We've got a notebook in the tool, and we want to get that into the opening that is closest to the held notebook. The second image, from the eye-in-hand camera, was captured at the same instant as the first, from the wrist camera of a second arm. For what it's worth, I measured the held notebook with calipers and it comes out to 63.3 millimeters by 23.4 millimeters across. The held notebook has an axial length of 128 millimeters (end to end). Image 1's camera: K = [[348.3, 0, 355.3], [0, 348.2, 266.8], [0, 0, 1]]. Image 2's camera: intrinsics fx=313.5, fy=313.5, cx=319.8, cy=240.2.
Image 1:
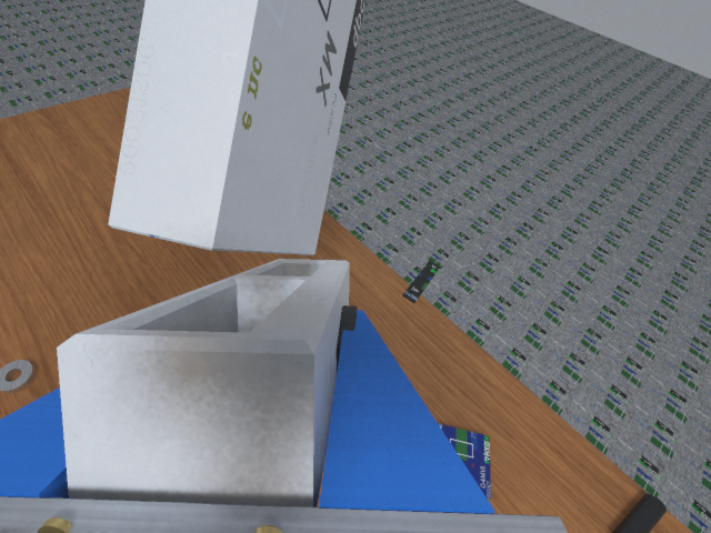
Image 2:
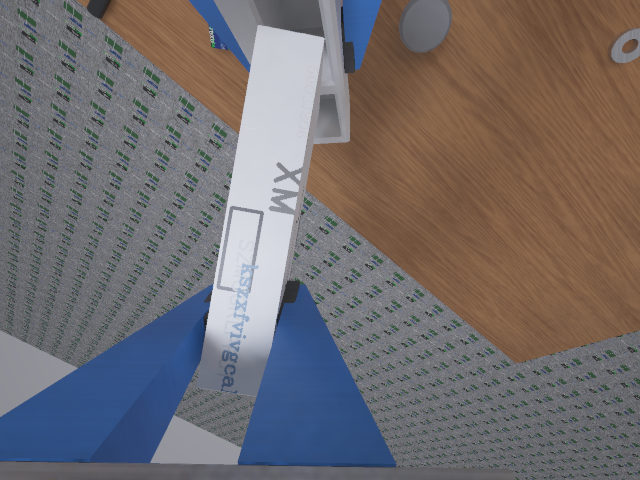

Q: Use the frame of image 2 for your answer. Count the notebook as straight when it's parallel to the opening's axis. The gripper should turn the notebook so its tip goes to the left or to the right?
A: So the tip goes to the left.
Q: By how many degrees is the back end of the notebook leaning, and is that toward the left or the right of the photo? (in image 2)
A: 9.6°, toward the left.
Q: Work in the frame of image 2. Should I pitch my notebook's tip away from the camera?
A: Yes.
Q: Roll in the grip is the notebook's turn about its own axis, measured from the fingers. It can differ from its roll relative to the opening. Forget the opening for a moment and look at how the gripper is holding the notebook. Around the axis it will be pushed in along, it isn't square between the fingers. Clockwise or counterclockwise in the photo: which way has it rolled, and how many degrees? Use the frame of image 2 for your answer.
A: clockwise, 3.2 degrees
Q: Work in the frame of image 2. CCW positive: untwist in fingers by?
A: +3.2°
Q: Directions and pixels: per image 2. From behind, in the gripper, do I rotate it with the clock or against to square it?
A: against
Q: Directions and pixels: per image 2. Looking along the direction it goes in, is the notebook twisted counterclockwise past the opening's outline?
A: No.
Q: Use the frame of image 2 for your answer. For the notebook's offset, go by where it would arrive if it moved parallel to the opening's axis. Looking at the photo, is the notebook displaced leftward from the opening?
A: Yes
